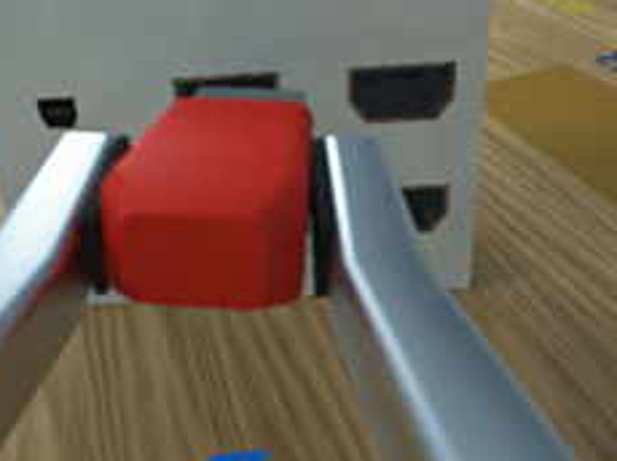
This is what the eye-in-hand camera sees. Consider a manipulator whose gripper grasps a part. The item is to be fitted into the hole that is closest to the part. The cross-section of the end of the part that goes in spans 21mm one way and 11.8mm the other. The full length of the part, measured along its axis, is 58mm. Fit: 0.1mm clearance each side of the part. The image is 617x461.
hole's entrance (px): (227, 103)
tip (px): (252, 116)
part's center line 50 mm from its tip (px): (206, 228)
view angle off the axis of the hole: 30 degrees
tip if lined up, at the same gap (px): (222, 136)
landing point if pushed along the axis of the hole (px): (255, 85)
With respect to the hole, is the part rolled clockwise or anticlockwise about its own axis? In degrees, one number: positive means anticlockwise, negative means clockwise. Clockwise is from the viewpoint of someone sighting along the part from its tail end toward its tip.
-4
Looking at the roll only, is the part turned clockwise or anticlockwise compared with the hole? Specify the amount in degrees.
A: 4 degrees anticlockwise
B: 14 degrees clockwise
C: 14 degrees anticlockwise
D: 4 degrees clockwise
D
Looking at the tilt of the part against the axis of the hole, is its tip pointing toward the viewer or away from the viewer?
away
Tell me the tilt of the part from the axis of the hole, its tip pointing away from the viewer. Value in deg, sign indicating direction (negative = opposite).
13
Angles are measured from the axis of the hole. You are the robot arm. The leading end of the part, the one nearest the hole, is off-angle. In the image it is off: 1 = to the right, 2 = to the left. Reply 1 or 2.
1
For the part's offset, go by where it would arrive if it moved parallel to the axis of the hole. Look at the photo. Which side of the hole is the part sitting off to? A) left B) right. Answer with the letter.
B
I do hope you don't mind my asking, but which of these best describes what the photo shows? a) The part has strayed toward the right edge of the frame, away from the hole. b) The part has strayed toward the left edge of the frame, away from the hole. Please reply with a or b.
a
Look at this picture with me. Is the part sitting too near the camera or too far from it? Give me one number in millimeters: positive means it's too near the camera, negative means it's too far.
+5.4 mm
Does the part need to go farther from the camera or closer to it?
Farther from the camera, by 5.4 mm.
